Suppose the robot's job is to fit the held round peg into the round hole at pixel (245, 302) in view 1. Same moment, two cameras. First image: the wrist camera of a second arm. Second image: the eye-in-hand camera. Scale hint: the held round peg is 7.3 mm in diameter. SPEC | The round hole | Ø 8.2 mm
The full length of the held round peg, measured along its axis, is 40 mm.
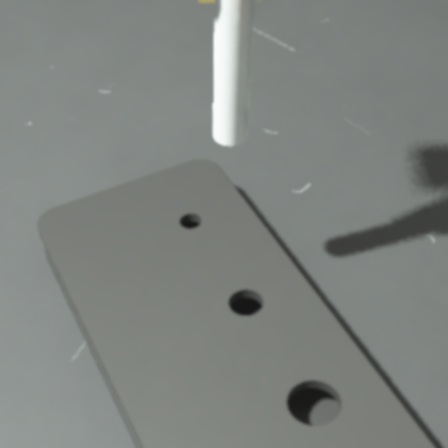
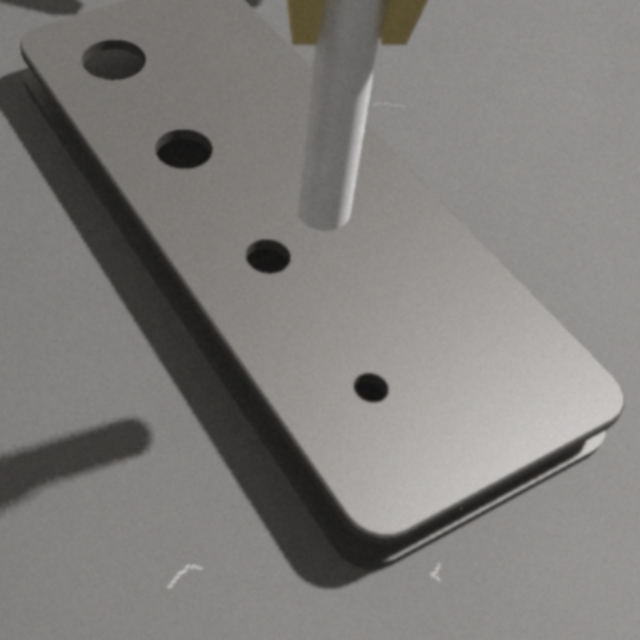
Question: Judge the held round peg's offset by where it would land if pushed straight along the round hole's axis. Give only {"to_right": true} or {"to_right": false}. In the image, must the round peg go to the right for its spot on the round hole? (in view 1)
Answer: {"to_right": true}
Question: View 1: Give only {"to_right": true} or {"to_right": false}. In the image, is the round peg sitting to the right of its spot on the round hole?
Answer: {"to_right": false}
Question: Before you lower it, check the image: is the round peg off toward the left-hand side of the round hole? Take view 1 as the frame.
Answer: Yes
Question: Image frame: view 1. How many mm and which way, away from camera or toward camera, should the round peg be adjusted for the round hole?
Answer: 19.4 mm toward the camera.
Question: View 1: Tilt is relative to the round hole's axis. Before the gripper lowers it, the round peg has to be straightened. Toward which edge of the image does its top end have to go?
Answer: Left
